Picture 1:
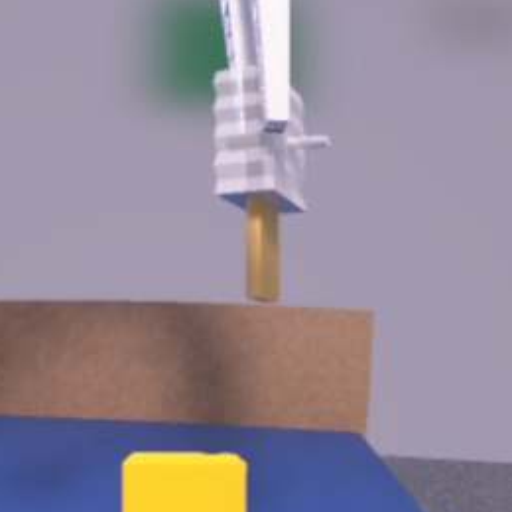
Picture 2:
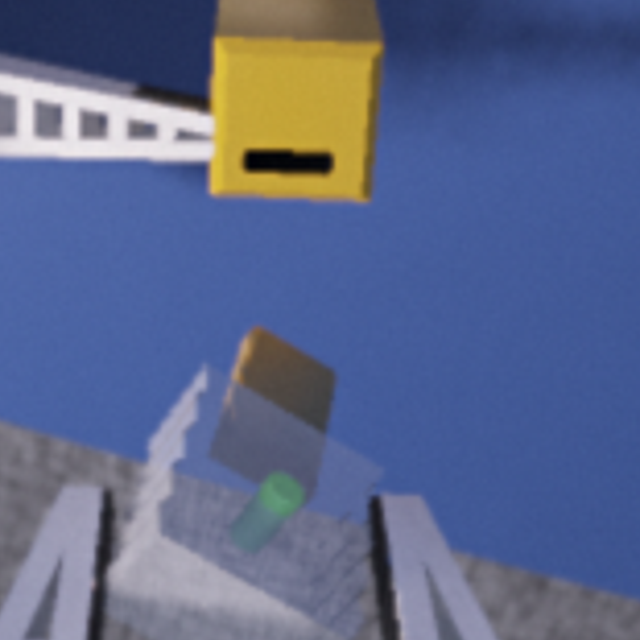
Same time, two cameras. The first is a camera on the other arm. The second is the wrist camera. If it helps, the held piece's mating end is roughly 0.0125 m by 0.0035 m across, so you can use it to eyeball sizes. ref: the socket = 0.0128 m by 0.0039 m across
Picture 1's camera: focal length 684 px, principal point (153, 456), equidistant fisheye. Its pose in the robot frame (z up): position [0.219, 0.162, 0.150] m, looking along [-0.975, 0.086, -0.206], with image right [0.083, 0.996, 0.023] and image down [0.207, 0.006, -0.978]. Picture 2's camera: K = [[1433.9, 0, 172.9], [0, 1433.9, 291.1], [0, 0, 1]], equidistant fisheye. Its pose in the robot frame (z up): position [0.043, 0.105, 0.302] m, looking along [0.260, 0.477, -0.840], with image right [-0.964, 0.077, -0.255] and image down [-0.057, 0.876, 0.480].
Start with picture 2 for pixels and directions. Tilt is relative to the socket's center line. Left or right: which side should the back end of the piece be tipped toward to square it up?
Right
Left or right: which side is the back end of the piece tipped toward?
Left
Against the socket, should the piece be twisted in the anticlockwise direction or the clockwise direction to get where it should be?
anticlockwise
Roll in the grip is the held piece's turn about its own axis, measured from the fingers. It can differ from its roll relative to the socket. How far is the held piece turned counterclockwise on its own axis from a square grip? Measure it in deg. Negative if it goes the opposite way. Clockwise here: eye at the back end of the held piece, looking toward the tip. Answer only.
-29
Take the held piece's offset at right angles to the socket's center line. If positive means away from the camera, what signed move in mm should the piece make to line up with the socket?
-12 mm
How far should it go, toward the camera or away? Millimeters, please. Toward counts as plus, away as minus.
+12 mm
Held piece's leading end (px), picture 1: (263, 300)
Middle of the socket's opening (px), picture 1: (209, 454)
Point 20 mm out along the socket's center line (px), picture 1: (209, 359)
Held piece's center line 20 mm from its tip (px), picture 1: (263, 210)
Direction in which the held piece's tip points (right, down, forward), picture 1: [-0.01, 0.99, 0.15]
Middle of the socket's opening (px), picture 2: (288, 162)
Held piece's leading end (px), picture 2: (290, 357)
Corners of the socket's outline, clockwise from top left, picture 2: (242, 147), (334, 151), (332, 176), (241, 172)
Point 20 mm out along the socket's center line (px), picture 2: (288, 225)
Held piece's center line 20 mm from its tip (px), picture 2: (268, 449)
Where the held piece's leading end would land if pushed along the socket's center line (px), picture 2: (290, 237)
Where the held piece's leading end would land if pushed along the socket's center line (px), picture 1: (263, 454)
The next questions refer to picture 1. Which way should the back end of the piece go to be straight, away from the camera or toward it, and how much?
Away from the camera, 7 degrees.
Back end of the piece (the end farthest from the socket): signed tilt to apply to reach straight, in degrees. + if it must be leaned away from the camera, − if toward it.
7°
